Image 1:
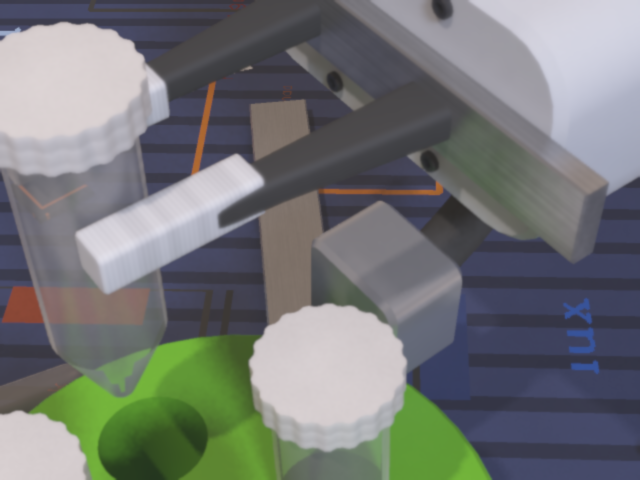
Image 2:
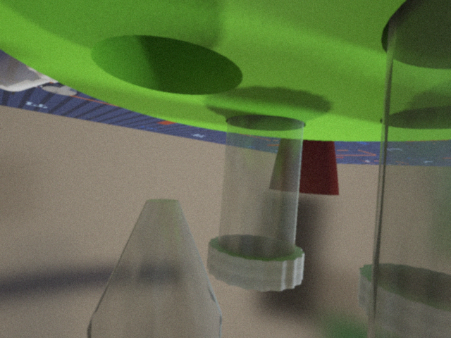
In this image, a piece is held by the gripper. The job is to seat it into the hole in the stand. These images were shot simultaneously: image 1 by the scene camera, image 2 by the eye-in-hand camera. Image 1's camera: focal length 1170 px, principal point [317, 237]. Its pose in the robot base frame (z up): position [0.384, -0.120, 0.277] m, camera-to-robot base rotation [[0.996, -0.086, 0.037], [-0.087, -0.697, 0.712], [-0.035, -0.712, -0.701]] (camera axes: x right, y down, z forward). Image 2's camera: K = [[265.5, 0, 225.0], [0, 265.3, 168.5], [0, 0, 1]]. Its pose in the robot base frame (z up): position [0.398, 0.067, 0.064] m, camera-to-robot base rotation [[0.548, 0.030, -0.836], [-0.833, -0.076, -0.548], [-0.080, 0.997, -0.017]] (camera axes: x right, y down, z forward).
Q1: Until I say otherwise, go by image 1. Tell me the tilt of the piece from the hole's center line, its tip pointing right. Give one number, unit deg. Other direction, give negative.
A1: -0.9

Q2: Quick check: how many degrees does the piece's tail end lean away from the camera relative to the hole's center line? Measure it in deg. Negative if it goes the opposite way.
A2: -2.5

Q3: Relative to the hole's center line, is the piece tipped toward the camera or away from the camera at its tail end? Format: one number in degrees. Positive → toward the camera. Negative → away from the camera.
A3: 2.5

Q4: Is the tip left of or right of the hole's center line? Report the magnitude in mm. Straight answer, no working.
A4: 4.1 mm left

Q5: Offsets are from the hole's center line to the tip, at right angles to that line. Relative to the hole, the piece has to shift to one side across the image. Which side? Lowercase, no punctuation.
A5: right

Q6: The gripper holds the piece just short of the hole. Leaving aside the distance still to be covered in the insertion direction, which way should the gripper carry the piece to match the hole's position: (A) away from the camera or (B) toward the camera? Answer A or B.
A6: A

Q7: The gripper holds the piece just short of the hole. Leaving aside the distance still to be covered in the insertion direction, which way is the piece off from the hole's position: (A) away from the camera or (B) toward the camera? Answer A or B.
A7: B
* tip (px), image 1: [121, 386]
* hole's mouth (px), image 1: [152, 440]
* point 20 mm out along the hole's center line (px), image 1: [141, 388]
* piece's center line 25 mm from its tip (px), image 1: [106, 315]
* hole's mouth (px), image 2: [170, 73]
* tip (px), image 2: [162, 200]
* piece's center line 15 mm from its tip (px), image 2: [160, 276]
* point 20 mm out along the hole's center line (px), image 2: [161, 181]
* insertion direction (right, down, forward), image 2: [0.08, -1.00, 0.02]
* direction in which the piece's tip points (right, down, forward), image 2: [0.03, -1.00, 0.01]
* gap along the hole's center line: 23.9 mm
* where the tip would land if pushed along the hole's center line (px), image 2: [173, 80]
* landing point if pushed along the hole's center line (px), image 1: [137, 448]

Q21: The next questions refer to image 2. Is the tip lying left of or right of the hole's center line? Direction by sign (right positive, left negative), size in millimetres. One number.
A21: 0.5

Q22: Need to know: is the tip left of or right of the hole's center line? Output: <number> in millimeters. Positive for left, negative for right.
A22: -0.5
